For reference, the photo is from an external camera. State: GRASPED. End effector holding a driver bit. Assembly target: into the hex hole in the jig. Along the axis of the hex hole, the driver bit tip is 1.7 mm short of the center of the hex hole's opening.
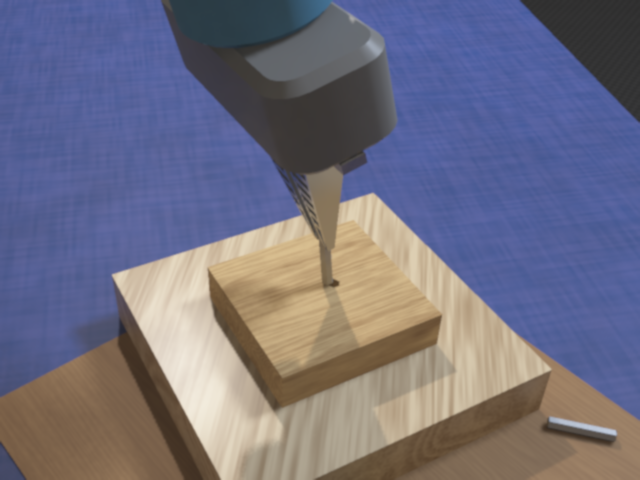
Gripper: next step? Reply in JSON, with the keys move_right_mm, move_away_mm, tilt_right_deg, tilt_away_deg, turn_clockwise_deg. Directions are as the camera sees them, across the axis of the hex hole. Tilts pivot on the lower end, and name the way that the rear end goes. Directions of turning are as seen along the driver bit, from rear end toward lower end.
{"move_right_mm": 3.5, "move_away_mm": 0.6, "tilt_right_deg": 5, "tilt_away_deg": 0, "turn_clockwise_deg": 0}
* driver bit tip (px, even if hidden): (327, 281)
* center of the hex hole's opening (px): (333, 283)
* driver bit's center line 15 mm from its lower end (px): (326, 261)
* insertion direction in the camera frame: [-0.03, 0.77, 0.63]
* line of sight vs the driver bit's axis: 48°
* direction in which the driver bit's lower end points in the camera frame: [0.06, 0.77, 0.63]
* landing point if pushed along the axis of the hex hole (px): (327, 283)
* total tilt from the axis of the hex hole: 5°
